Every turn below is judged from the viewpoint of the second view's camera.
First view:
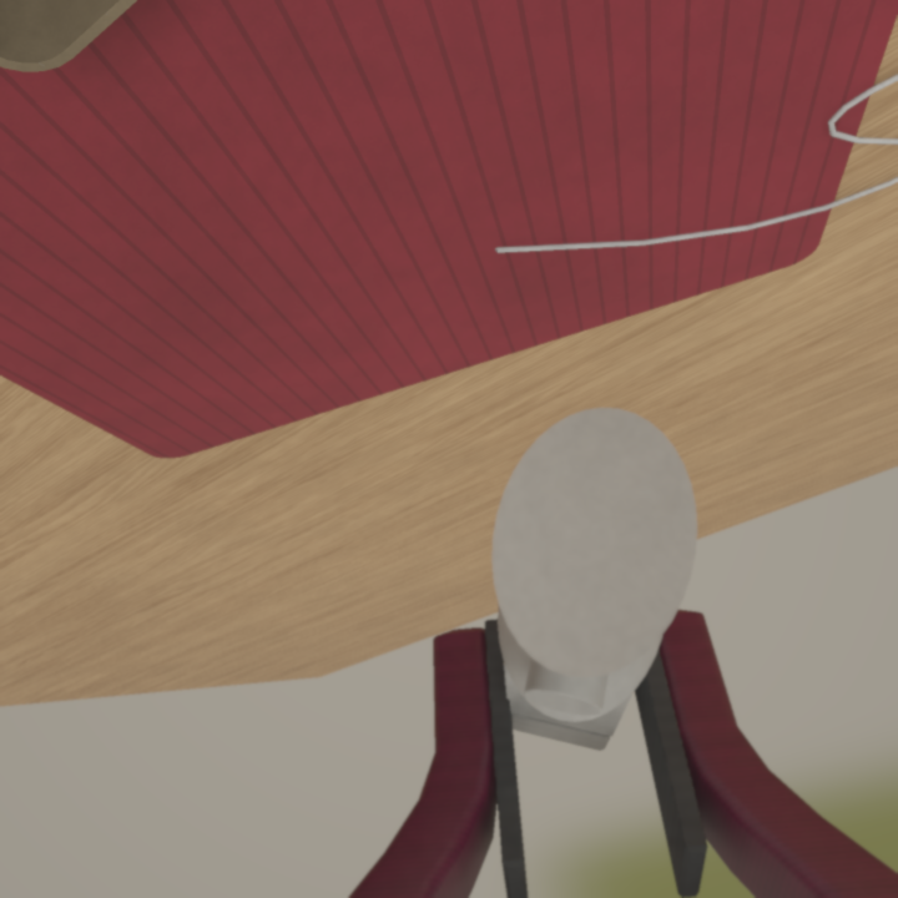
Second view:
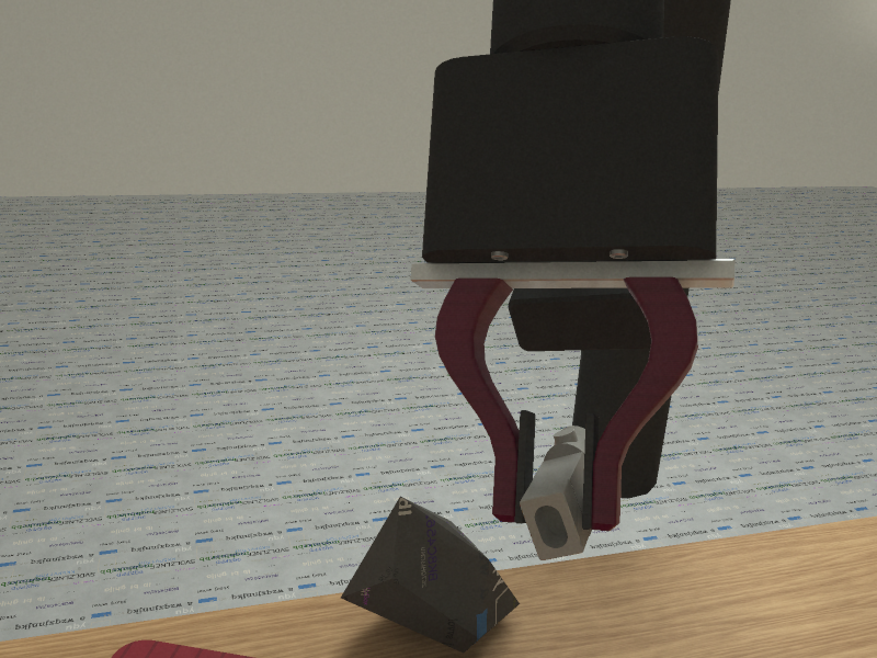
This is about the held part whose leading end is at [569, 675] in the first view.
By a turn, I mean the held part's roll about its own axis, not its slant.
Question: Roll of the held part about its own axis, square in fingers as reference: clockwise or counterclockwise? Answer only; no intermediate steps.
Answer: Counterclockwise

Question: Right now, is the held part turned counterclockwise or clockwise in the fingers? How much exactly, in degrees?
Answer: 18° counterclockwise
